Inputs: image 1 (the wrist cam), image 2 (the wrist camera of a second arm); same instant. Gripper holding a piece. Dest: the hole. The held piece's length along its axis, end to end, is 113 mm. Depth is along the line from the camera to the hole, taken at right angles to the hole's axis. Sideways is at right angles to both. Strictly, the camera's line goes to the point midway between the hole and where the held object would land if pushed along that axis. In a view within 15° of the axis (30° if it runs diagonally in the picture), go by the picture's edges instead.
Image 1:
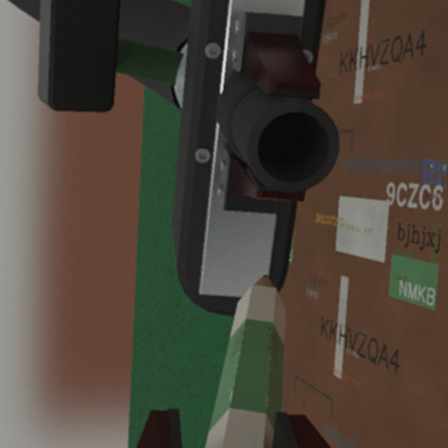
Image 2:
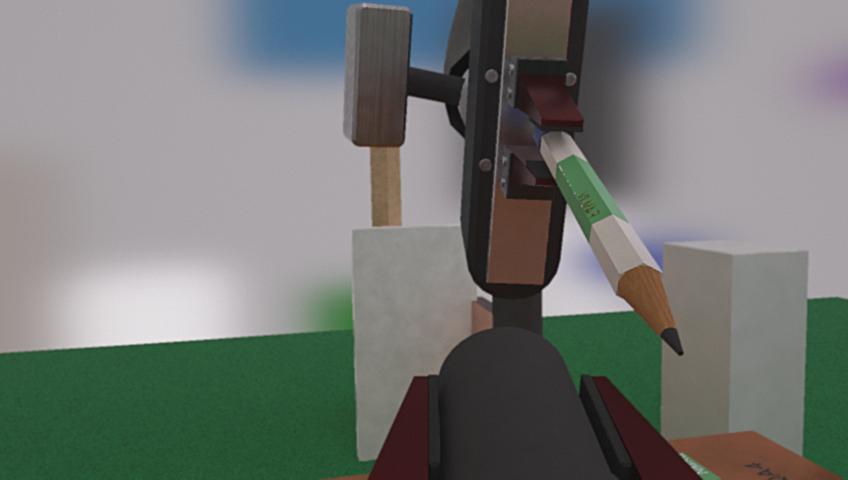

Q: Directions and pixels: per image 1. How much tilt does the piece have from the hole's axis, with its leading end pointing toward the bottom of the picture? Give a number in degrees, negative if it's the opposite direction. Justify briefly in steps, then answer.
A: Leading end at [265, 276]
50 mm back along its center line: [255, 356]
If it were straight, that would be at [307, 371]
The difference has a component of 13.0 px toward the top of the picture
At about 5.0 px/mm, that's 13.0 / 5.0 = 2.6 mm
Its back end leans asin(2.6 / 50) = 3° that way, so its leading end points toward the bottom of the picture
Answer: 3

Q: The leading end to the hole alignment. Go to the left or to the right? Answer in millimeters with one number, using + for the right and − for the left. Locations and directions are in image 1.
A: 5.7

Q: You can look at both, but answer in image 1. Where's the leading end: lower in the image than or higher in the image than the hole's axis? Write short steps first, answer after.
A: Leading end at [265, 276], hole at [293, 147]
Gap along the axis ≈ 4.6 mm
Pushed straight in, it lands at [262, 270]
Its miss has a component of 122.6 px toward the bottom of the picture
Scale that way ≈ 3.97 px/mm
Offset = 122.6 / 3.97 = 30.9 mm
Answer: lower

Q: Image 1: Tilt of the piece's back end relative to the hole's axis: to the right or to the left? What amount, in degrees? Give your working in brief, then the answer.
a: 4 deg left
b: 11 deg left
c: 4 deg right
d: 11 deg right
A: Leading end at [265, 276]
50 mm back along its center line: [255, 356]
If it were straight, that would be at [307, 371]
The difference has a component of 52.1 px to the left
At about 5.53 px/mm, that's 52.1 / 5.53 = 9.4 mm
Its back end leans asin(9.4 / 50) = 11° that way, so its leading end points to the right
Answer: b
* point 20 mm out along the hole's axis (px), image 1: [310, 164]
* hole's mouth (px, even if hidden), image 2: [502, 385]
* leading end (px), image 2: [680, 353]
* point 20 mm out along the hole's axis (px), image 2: [491, 332]
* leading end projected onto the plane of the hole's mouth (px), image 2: [691, 366]
